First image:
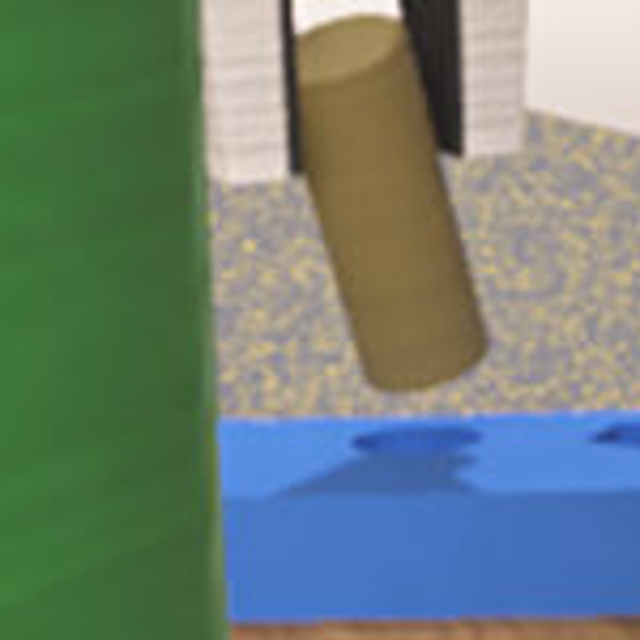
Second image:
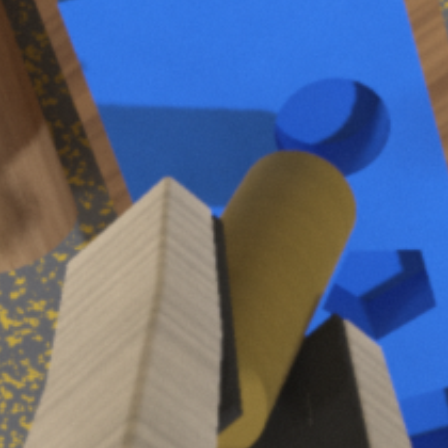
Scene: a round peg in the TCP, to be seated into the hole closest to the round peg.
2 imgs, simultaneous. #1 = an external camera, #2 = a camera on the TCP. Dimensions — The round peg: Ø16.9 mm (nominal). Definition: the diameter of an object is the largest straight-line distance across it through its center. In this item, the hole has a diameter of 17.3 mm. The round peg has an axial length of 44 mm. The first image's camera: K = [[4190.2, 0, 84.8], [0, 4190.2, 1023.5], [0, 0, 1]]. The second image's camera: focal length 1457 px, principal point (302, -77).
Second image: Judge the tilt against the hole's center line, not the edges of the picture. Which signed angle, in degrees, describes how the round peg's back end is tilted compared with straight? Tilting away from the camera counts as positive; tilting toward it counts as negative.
-9°

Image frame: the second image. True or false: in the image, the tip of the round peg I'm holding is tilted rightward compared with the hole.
True

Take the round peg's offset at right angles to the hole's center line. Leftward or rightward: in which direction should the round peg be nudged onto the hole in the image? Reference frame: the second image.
Rightward

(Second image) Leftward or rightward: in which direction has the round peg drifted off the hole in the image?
Leftward

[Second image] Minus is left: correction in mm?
7 mm

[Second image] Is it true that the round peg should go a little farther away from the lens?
No
